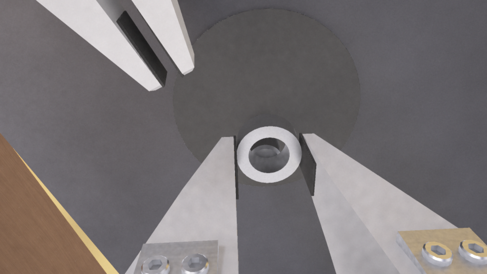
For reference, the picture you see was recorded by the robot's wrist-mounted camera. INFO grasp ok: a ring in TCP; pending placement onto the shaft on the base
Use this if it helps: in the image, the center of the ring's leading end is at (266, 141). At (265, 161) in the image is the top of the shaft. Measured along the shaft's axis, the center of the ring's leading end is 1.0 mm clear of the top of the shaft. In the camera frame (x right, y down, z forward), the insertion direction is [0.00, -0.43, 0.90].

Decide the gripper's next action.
Move the ring 2.1 mm to the left and 12.1 mm further from the camera. Then guide it straight on.
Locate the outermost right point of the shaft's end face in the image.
(279, 159)
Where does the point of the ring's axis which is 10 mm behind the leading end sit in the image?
(268, 151)
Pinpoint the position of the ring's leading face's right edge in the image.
(296, 137)
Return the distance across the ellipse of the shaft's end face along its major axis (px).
28 px
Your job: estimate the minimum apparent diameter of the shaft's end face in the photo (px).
24 px
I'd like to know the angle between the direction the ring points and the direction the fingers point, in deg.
3 degrees
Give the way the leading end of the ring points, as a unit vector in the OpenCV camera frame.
[-0.01, -0.45, 0.89]
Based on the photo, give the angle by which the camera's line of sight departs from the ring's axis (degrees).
28 degrees
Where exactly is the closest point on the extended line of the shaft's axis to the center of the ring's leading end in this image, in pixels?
(265, 162)
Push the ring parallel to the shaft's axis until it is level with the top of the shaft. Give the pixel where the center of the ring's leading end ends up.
(266, 140)
